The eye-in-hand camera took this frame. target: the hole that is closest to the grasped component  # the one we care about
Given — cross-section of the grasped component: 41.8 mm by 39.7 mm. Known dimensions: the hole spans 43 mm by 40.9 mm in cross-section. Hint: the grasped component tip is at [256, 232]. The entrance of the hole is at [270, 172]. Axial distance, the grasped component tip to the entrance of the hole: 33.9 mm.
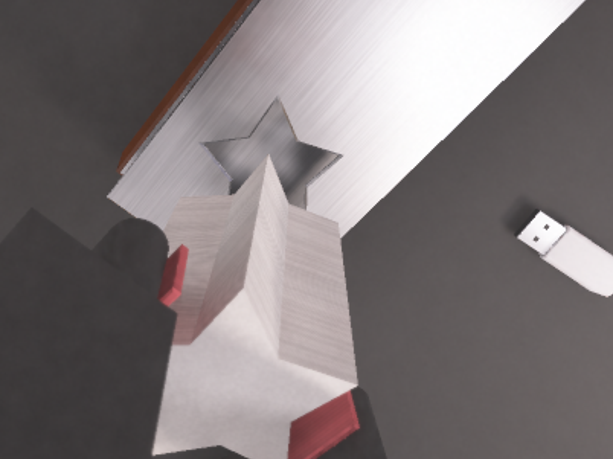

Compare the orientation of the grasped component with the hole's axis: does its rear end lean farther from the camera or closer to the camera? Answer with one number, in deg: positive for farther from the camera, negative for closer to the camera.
+0.5
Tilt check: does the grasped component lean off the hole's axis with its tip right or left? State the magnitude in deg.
Right, 6.1°
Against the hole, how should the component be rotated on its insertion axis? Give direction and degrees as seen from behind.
Anticlockwise 3.0°
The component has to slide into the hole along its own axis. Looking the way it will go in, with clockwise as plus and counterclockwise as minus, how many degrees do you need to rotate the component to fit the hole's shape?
-3.0°
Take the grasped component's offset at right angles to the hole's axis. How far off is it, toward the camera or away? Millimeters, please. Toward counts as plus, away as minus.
-4.7 mm
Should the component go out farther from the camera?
No
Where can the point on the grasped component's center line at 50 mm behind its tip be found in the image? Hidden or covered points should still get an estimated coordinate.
[235, 348]
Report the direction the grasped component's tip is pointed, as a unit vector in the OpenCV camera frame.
[0.05, -0.53, 0.85]
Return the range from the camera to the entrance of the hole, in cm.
17.5 cm
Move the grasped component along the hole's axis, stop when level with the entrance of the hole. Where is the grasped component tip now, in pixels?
[253, 188]
